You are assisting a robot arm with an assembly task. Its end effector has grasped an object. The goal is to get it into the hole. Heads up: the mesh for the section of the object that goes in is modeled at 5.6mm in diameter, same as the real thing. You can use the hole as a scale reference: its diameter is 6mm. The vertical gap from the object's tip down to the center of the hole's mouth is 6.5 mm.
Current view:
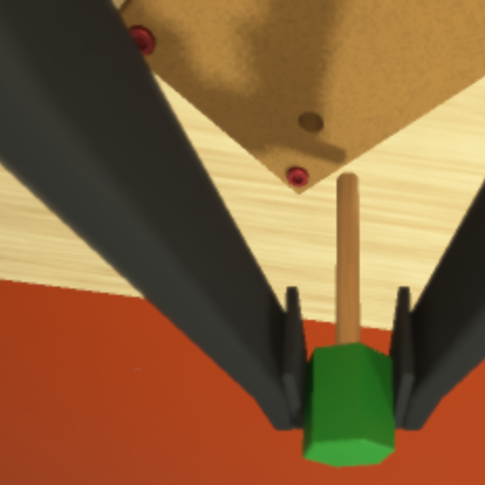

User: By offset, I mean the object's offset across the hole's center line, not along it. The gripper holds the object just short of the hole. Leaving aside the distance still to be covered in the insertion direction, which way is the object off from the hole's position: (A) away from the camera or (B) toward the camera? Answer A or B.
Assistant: A
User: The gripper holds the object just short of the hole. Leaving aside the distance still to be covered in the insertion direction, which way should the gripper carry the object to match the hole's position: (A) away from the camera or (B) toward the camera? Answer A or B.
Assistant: B
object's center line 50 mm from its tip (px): x=347, y=355
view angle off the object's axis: 47°
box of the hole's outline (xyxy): [298, 112, 323, 133]
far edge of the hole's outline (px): x=309, y=133
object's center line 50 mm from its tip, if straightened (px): x=328, y=348
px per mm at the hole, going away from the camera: 3.5
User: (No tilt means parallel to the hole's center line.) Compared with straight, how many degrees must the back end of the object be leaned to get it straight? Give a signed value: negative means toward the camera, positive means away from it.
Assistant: -3°
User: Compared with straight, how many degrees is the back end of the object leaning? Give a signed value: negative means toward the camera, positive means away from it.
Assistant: +3°
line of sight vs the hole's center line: 40°
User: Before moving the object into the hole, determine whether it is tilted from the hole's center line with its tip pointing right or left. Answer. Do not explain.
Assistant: left
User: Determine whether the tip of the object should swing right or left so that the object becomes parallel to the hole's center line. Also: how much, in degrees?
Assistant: right, 5°
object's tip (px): x=347, y=178
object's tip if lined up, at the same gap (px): x=307, y=141
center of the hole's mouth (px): x=310, y=123
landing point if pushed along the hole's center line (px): x=349, y=160
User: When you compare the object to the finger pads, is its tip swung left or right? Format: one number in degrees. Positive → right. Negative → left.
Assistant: 0
